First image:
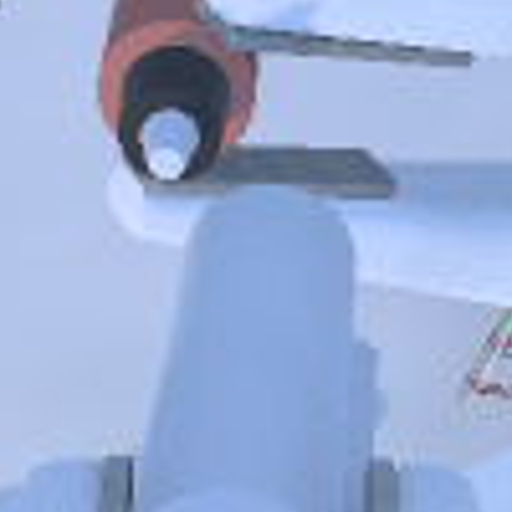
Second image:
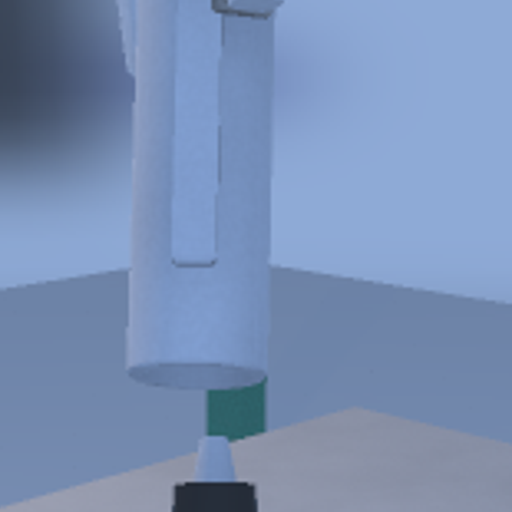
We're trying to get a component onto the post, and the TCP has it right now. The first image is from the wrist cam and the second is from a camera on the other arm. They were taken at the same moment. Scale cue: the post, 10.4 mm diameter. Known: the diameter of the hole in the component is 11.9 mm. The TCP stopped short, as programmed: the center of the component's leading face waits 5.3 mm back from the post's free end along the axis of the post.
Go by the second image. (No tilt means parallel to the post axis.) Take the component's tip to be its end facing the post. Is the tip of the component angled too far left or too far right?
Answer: Too far left
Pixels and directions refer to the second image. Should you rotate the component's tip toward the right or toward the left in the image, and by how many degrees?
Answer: Toward the right, 1.7°
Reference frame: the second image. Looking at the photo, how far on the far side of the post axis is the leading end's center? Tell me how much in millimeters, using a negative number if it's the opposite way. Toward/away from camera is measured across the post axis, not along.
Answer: -11.3
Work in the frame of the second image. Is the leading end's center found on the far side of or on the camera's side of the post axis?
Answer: camera's side
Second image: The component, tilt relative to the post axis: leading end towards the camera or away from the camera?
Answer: towards
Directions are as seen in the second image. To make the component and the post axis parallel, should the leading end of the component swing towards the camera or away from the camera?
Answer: away
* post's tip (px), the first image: (165, 164)
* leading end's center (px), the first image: (270, 260)
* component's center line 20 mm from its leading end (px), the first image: (255, 373)
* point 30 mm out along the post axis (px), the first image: (139, 342)
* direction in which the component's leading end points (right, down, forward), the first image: [0.07, -0.52, 0.85]
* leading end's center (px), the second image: (196, 376)
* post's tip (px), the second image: (214, 437)
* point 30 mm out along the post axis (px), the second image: (213, 178)
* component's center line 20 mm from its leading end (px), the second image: (201, 194)
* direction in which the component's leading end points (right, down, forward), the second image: [-0.03, 1.00, -0.09]
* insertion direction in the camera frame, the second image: [0.00, 1.00, -0.04]
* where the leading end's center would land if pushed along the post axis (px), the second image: (197, 426)
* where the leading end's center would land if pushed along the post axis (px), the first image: (272, 231)
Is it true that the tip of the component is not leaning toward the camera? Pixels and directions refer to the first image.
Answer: Yes
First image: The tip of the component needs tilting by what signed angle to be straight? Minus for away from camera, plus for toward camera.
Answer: +2.5°
